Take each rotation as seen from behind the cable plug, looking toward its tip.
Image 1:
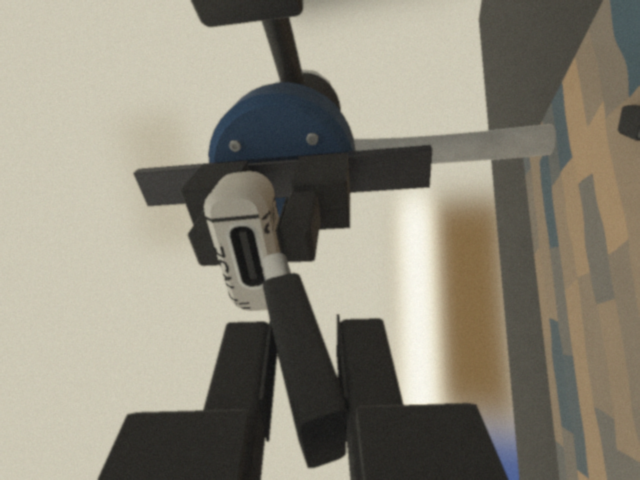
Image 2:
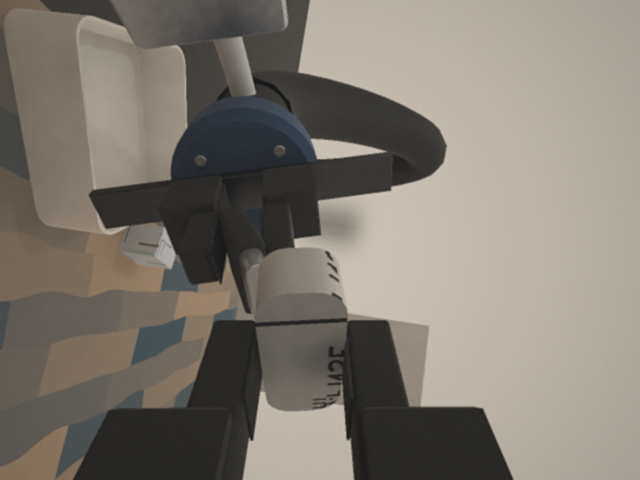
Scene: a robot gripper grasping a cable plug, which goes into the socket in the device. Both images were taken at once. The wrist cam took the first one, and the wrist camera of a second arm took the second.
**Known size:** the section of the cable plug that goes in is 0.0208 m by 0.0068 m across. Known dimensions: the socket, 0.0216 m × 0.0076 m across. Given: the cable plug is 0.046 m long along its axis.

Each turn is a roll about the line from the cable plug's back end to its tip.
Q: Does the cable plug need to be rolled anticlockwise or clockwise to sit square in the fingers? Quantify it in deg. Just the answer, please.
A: 1.6° clockwise
